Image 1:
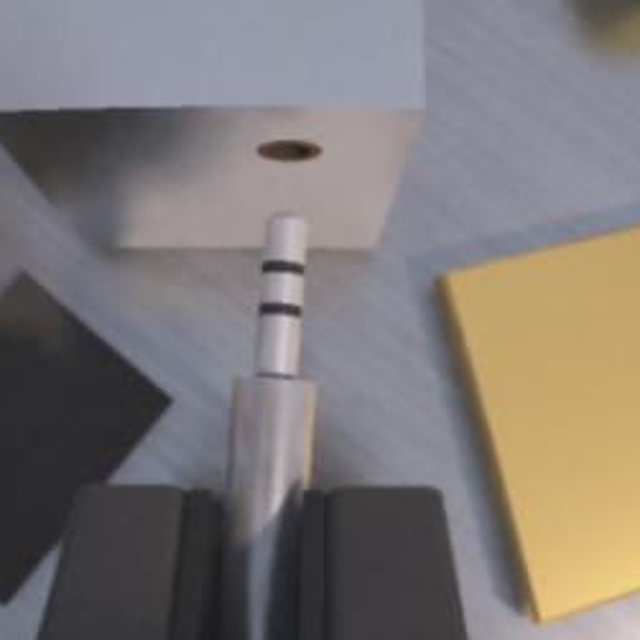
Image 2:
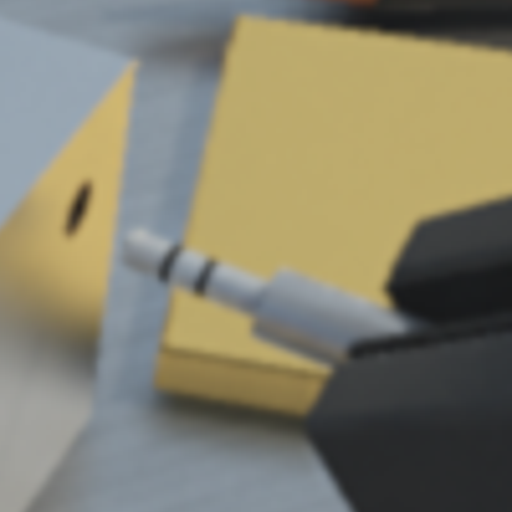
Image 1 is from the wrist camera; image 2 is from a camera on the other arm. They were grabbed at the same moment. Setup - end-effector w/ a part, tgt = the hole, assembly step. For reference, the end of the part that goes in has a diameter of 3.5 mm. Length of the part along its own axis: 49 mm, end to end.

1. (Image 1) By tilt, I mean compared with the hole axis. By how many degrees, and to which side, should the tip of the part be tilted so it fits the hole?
4° to the left
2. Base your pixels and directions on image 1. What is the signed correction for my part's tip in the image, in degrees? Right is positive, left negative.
-4°
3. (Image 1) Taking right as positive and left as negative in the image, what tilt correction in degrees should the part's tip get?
-4°
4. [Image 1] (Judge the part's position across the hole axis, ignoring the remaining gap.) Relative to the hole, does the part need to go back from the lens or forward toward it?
Forward toward the lens, 2.2 mm.
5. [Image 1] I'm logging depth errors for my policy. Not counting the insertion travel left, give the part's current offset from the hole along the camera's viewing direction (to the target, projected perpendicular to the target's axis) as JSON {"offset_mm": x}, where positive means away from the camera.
{"offset_mm": 2.2}
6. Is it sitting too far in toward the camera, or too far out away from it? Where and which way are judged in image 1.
Too far out away from it
